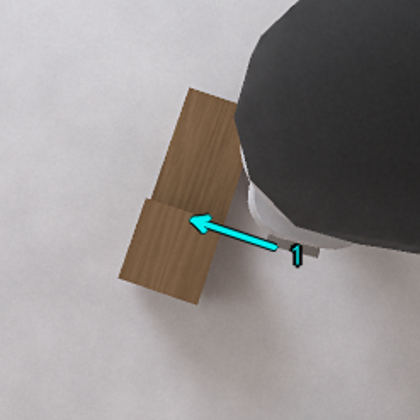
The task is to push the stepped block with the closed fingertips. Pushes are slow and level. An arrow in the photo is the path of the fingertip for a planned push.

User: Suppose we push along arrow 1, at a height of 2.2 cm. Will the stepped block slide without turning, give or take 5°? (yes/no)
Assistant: yes

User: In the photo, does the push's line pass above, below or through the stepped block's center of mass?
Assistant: Through it

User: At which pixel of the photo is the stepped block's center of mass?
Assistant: [185, 215]

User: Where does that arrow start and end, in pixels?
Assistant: From [274, 247] to [193, 219]
